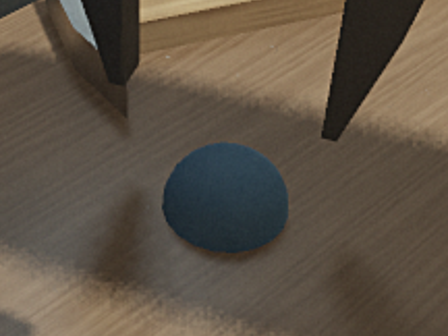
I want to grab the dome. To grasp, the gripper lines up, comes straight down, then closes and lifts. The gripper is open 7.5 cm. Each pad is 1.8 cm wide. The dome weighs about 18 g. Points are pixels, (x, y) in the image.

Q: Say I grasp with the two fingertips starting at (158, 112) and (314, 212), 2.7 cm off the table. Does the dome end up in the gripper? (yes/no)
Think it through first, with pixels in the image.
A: Way in: clear.
Between the pads: nothing. They close 0.2 cm short of it.
Answer: no
